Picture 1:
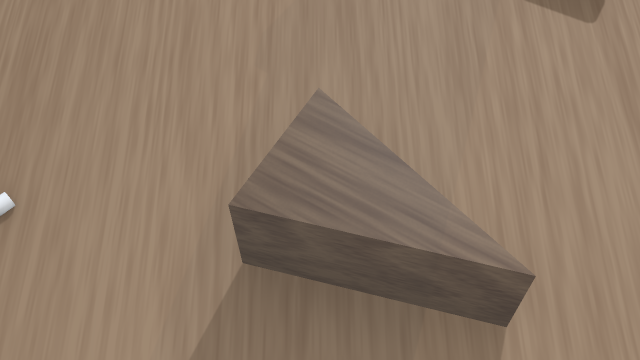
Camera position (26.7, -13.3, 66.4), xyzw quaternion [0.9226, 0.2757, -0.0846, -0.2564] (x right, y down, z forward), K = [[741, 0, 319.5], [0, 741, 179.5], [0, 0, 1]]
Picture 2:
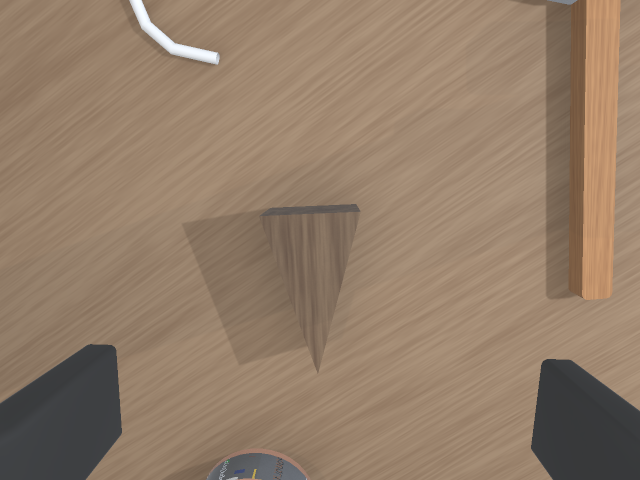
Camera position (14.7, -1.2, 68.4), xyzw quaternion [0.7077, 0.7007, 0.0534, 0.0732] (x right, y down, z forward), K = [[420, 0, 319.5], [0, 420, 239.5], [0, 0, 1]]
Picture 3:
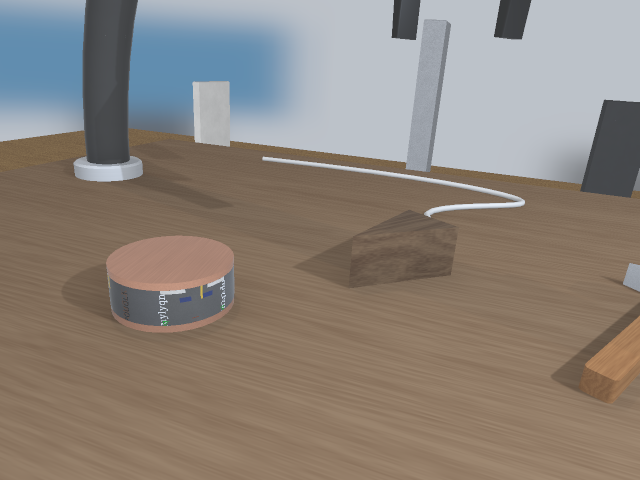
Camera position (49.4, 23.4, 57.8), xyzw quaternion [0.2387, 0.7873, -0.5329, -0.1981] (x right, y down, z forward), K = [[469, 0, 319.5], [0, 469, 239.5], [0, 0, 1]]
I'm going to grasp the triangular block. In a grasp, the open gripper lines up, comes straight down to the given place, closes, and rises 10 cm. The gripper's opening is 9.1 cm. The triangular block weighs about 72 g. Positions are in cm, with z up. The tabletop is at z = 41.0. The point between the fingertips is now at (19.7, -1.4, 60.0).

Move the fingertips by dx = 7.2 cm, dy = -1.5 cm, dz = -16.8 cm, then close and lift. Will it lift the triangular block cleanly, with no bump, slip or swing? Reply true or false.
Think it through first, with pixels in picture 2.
Open fingertips: (236, 356) and (377, 360)
Their height above the table: 2.2 cm
Way in: clear.
The fingers overlap it by 2.3 cm from their tips.
Width at the pads: 0.4 cm
Once gripped, the pads press on it about 15° from head-on.
Weight: about 72 g
Center of mass: (314, 260), 5.8 cm horizontally from the middle of where it's gripped
The pads can hold that.
Answer: true
